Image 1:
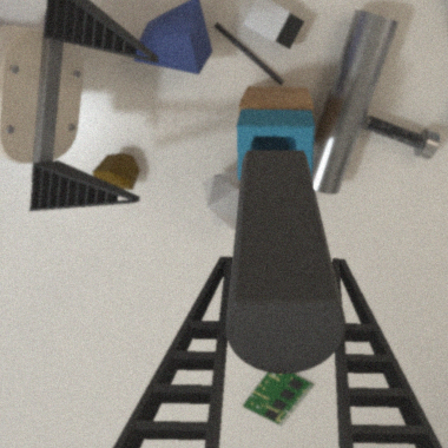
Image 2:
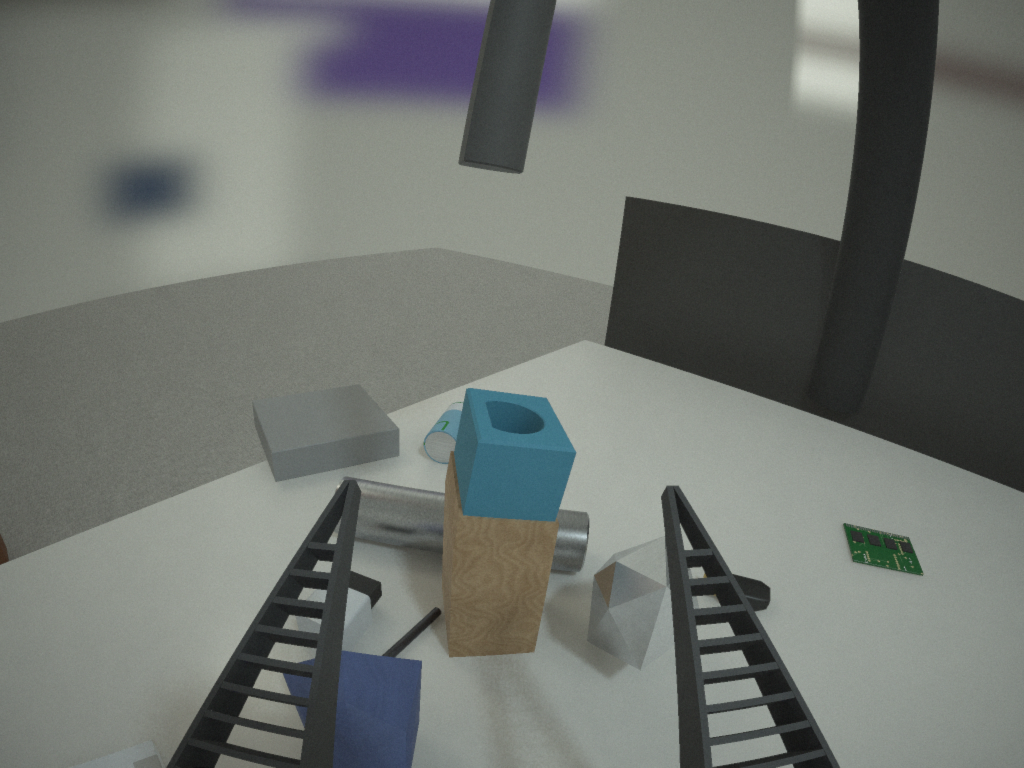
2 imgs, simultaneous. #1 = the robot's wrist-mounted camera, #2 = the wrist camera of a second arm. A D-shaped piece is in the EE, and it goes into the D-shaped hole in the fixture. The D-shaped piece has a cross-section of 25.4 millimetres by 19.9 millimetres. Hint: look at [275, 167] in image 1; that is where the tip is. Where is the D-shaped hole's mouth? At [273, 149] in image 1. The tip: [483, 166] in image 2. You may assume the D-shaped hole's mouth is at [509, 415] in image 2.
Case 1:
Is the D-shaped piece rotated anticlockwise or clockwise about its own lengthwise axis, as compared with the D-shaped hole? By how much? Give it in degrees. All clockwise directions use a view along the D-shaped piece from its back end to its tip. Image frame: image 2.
0°

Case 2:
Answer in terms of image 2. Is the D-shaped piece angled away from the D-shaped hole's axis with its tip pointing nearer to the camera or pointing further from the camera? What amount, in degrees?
2° nearer

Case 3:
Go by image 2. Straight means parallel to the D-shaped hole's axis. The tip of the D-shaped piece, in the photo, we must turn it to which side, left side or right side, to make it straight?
left

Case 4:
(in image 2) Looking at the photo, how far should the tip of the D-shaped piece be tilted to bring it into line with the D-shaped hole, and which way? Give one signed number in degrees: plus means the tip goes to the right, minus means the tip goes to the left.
-2°

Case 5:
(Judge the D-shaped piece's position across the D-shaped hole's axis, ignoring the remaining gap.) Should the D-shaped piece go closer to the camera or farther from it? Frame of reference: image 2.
Farther

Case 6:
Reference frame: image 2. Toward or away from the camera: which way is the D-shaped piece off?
Toward the camera
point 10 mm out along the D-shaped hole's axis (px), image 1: [273, 156]
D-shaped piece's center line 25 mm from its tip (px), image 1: [277, 196]
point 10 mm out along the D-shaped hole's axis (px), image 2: [515, 390]
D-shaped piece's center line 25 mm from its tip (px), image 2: [497, 91]
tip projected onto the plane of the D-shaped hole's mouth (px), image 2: [437, 405]
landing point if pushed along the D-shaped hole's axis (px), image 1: [277, 104]

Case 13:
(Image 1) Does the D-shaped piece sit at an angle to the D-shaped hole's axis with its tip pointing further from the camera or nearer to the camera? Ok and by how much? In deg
1° further

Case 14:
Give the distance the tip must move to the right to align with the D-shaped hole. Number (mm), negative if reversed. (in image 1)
-1

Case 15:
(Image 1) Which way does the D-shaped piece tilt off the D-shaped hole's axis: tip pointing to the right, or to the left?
left
